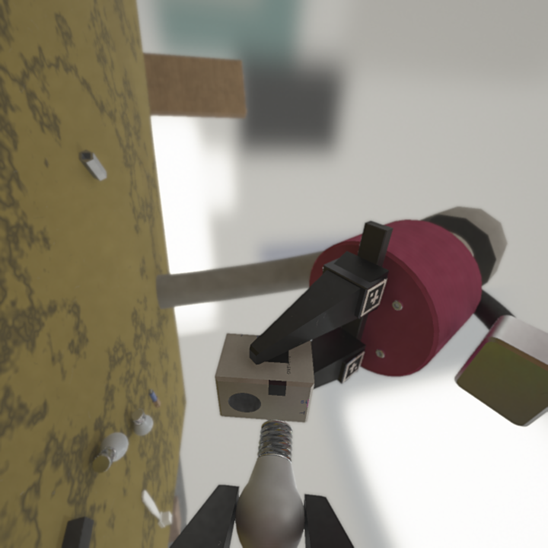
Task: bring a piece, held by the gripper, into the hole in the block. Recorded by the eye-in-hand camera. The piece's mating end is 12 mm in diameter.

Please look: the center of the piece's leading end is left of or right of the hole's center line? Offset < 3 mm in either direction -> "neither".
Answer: Right
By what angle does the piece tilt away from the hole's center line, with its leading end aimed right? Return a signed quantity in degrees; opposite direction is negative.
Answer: 2
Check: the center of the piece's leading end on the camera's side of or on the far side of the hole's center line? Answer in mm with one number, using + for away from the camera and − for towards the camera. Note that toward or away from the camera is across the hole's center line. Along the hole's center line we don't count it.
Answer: 0.7
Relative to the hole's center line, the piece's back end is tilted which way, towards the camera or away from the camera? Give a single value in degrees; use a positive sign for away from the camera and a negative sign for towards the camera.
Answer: -1
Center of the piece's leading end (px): [276, 428]
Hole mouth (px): [244, 402]
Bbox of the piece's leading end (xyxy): [261, 418, 292, 436]
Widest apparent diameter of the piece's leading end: 31 px
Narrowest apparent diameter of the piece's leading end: 17 px
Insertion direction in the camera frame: [0.06, -0.53, 0.84]
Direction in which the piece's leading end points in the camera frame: [0.10, -0.51, 0.85]
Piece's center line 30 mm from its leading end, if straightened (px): [272, 540]
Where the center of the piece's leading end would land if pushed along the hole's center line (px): [277, 407]
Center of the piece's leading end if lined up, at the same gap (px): [241, 423]
